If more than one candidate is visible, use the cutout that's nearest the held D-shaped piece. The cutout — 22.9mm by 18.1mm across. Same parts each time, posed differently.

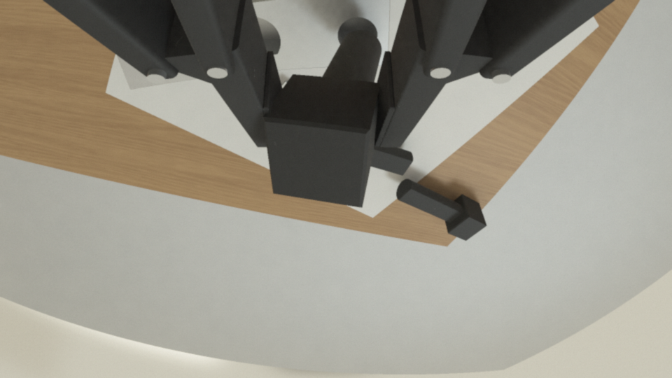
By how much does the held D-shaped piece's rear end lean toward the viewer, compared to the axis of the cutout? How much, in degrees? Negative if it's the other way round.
+6
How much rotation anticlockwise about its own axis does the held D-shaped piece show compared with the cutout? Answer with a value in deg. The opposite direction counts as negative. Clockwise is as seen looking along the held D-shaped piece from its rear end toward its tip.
-3
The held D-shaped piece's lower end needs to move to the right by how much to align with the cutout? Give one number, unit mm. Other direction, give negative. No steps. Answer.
-0.7
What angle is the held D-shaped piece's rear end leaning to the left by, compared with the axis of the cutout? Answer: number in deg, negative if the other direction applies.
+11
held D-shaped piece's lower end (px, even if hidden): [361, 48]
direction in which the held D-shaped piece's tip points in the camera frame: [0.21, -0.69, 0.69]

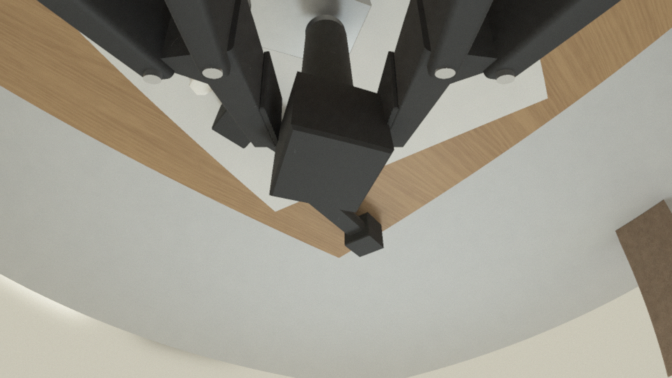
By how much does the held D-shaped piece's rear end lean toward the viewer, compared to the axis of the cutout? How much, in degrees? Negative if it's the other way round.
-1
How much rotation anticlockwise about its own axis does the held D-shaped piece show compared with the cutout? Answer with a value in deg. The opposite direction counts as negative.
+2
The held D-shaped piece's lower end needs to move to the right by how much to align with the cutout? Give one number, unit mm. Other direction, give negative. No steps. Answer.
-0.5
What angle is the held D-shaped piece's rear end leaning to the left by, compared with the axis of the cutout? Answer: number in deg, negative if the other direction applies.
-1
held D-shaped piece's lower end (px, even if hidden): [326, 37]
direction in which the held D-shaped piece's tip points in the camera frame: [-0.01, -0.76, 0.65]

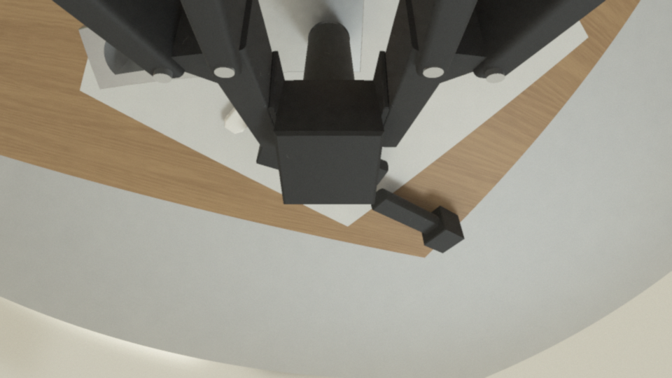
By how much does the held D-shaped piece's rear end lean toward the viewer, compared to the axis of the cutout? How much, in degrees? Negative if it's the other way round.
0
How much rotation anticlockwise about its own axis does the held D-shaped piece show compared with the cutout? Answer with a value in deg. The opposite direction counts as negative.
0
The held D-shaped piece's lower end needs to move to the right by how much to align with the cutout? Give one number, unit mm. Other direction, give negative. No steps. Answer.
0.0
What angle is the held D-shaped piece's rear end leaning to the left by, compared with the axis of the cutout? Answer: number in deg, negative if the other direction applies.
0
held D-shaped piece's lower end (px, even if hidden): [328, 41]
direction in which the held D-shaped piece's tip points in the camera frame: [0.00, -0.74, 0.67]

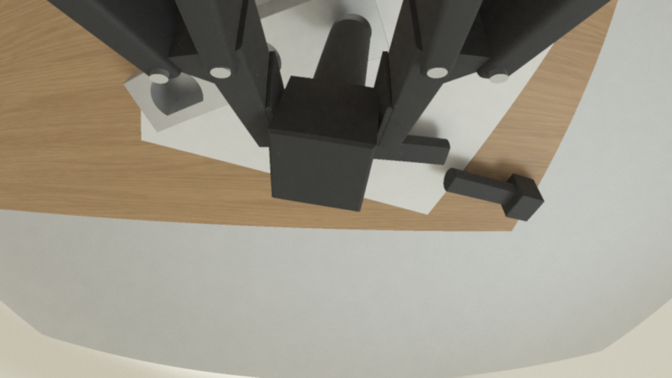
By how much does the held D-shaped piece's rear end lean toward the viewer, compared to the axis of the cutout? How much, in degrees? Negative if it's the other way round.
-3
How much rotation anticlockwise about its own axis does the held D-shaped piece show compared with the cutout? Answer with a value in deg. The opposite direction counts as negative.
-24
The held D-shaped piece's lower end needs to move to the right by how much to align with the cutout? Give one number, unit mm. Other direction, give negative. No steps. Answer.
+1.3
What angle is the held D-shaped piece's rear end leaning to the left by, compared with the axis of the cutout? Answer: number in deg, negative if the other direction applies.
+8
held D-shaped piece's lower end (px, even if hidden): [349, 37]
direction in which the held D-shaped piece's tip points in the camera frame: [0.14, -0.76, 0.63]

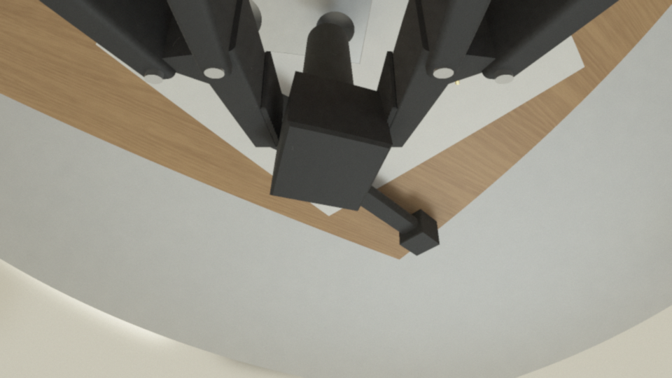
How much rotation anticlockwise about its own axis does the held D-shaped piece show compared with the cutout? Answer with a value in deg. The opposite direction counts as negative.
-9
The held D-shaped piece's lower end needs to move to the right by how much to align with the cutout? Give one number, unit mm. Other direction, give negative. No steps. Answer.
+2.4
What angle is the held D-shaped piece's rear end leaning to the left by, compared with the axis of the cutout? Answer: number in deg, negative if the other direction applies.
-5
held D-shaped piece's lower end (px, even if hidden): [327, 41]
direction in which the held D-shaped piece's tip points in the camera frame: [0.00, -0.74, 0.67]

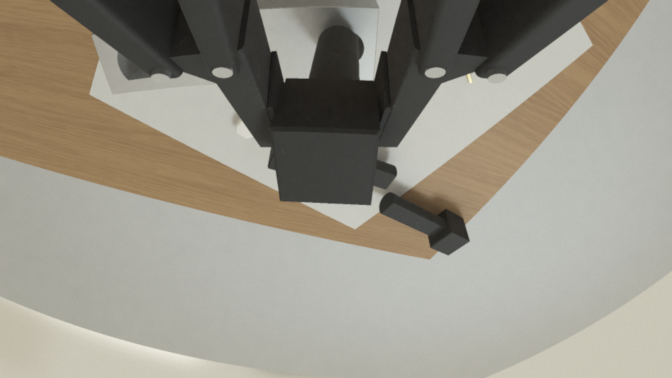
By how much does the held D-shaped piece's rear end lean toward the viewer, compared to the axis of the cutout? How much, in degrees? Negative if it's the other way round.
+2
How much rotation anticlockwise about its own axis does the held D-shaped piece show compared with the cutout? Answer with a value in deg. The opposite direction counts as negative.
0
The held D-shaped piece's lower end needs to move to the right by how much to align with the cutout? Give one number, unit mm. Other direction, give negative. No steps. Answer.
+2.8
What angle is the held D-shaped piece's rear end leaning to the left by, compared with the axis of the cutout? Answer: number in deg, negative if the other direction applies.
+3
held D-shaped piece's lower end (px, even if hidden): [338, 43]
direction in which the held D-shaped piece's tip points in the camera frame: [0.06, -0.72, 0.69]

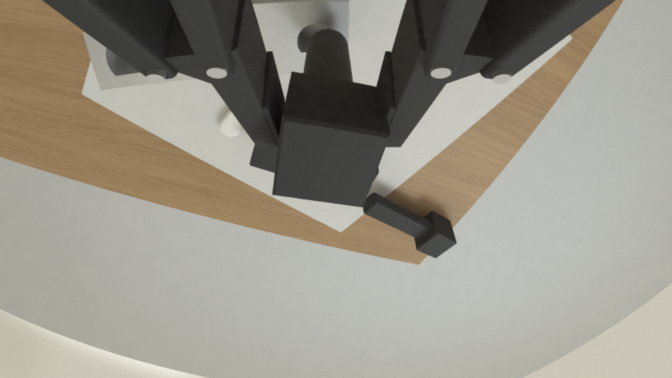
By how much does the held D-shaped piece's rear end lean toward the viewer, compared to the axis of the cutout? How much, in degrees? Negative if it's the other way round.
0
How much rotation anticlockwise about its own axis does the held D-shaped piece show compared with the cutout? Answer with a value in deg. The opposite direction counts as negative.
-11
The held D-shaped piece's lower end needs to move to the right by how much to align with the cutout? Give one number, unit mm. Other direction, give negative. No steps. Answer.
-6.3
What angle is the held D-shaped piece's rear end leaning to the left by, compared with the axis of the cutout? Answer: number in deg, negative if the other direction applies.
0
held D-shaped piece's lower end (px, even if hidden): [327, 47]
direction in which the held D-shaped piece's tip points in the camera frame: [0.00, -0.70, 0.71]

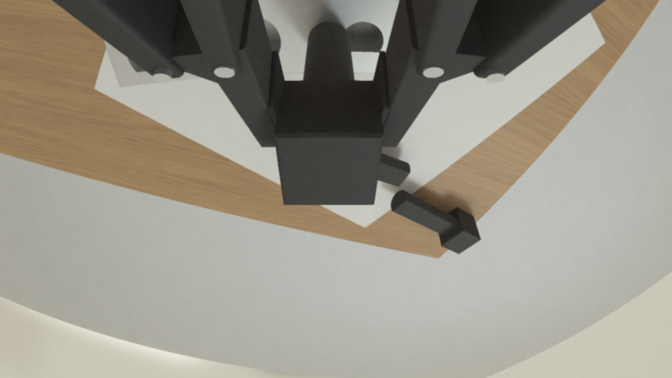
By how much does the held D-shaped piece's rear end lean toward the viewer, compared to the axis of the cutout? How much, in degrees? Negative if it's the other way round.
-1
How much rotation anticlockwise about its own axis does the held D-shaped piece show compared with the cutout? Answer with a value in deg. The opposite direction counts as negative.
0
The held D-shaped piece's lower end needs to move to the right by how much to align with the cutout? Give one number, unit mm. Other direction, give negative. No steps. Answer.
+18.1
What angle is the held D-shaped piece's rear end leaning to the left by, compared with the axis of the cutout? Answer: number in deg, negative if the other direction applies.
0
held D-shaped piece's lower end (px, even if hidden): [328, 39]
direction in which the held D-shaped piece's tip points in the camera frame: [0.00, -0.75, 0.66]
